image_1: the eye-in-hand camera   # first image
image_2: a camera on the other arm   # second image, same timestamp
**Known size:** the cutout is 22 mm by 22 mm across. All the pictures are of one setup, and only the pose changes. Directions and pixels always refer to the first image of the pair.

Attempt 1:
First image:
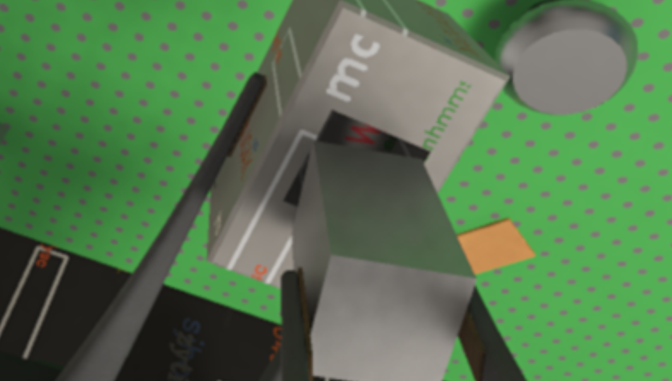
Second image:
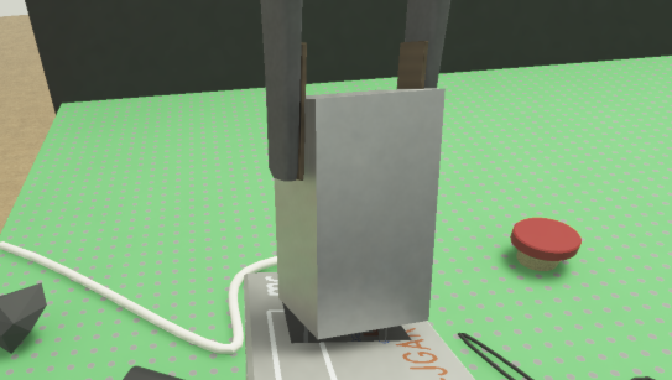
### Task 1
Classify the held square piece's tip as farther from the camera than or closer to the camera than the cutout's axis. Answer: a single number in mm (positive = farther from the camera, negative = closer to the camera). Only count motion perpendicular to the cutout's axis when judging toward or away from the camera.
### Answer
3
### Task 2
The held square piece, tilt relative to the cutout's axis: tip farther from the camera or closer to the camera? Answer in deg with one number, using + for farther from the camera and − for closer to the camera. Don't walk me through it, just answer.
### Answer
1
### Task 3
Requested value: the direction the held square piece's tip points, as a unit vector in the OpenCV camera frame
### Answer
[0.01, -0.35, 0.94]

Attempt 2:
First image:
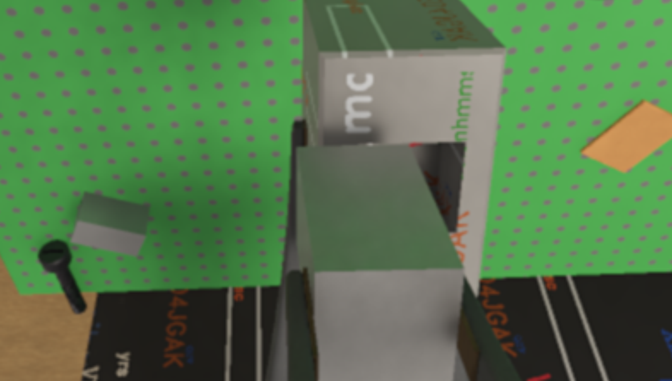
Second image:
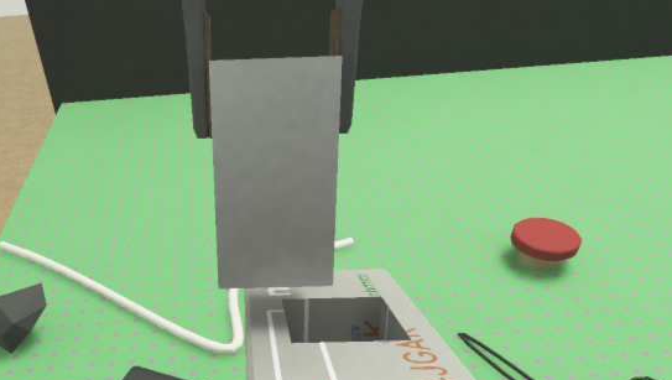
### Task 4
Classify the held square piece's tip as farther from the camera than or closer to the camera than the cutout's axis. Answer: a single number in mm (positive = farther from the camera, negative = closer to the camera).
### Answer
-9
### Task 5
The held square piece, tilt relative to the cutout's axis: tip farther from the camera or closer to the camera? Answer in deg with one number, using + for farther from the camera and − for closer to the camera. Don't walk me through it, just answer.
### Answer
0
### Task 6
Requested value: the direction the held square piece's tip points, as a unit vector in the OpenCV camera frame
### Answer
[-0.01, -0.39, 0.92]

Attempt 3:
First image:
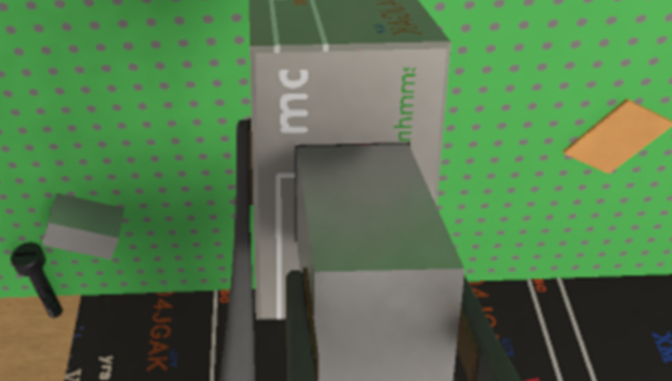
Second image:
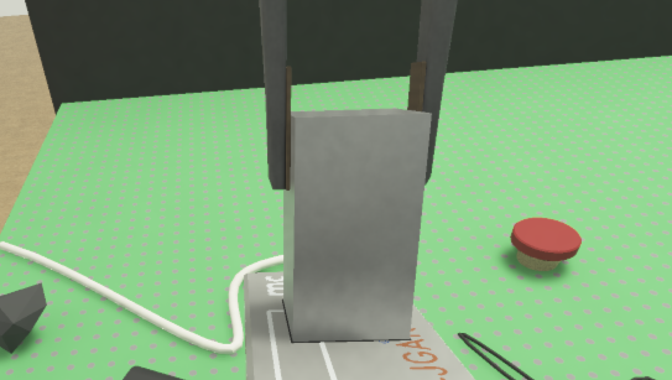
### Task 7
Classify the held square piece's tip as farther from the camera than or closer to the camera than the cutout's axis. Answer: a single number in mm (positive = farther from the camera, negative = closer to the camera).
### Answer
0
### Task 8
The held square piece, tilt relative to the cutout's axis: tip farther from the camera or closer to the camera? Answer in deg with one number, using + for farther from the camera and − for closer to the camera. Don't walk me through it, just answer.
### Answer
0
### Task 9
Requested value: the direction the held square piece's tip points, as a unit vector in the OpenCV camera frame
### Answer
[-0.01, -0.39, 0.92]

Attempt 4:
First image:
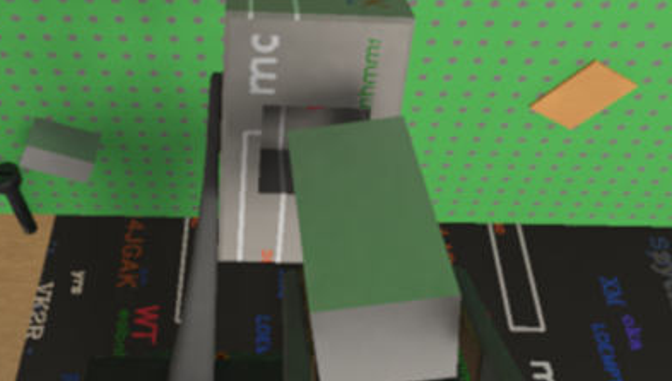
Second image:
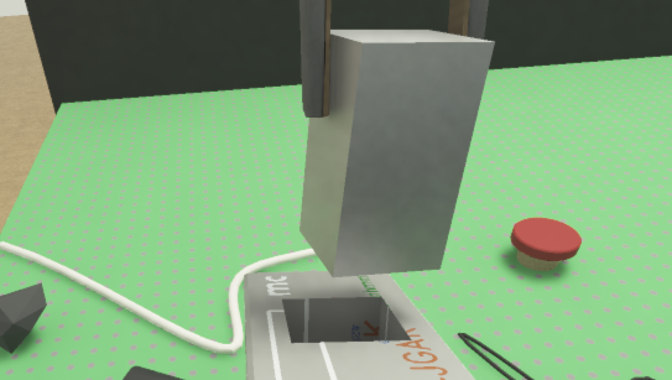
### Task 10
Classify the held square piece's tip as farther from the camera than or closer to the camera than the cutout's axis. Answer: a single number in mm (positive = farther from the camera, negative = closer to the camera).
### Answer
-4
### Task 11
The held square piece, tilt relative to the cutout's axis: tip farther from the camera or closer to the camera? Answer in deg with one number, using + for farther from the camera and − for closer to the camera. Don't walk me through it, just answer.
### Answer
-10
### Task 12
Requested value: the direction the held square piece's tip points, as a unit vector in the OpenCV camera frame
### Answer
[-0.05, -0.62, 0.78]

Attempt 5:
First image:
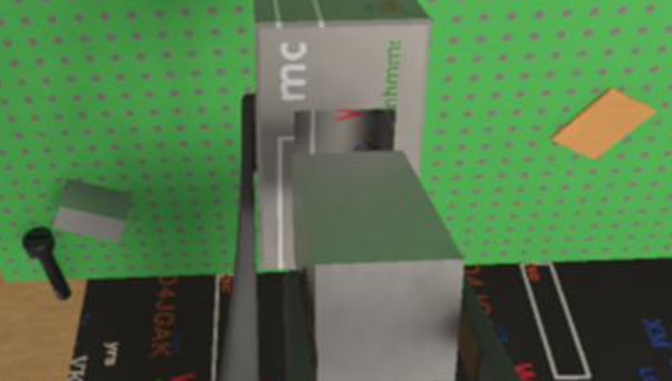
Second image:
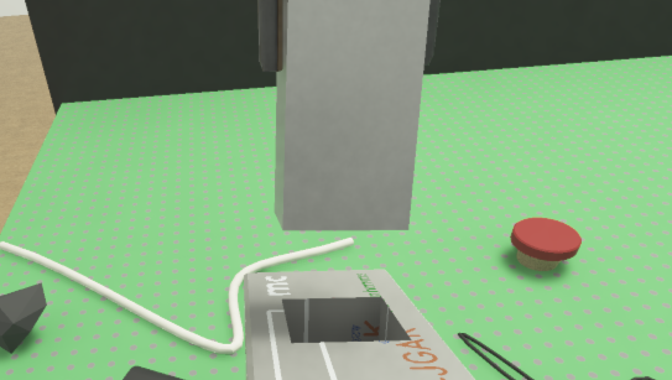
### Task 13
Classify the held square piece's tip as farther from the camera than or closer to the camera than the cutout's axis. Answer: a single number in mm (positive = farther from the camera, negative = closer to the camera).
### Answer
-1
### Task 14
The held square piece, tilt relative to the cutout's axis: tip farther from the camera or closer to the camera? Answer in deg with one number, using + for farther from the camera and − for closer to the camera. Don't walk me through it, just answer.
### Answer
3
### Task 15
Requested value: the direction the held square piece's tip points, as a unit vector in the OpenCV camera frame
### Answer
[-0.04, -0.33, 0.94]

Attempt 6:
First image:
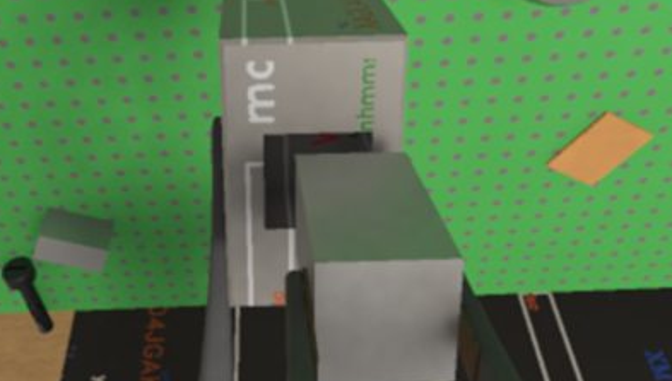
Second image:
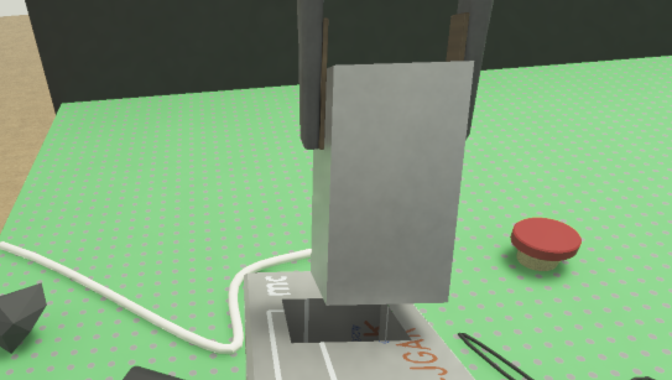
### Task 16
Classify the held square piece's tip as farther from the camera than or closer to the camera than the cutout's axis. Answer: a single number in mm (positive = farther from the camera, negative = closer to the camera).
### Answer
2
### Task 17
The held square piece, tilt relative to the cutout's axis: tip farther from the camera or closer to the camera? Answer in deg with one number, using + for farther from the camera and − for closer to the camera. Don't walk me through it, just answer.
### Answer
2
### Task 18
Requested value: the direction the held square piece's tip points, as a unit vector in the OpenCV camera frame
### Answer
[-0.02, -0.32, 0.95]
